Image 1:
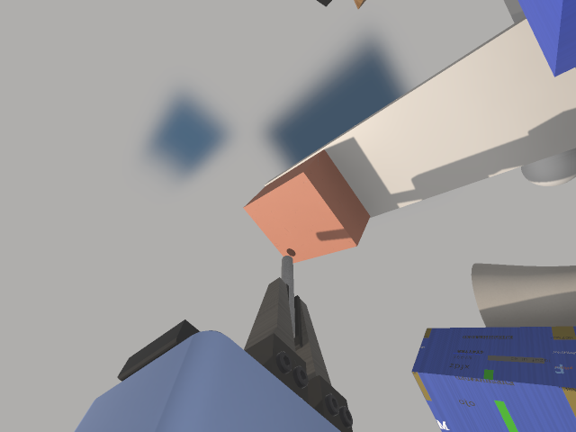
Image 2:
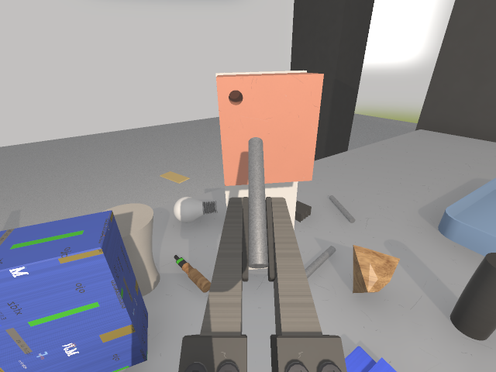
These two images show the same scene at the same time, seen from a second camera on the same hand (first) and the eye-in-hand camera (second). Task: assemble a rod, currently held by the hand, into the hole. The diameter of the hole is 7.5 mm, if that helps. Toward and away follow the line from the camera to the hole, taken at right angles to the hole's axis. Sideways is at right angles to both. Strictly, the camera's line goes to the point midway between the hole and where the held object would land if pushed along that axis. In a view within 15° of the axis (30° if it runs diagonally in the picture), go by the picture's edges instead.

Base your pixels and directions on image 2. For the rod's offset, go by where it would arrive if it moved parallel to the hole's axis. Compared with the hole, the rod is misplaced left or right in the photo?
Right
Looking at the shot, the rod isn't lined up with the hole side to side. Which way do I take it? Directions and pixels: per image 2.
Left
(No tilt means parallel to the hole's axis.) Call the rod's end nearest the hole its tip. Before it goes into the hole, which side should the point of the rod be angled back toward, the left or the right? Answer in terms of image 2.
It should be angled back toward the left.
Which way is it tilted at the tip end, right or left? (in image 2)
right
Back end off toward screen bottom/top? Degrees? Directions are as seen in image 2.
Toward screen bottom, 31.0°
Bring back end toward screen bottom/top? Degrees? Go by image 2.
Toward screen top, 31.0°
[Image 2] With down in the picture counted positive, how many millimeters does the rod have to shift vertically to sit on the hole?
-18 mm
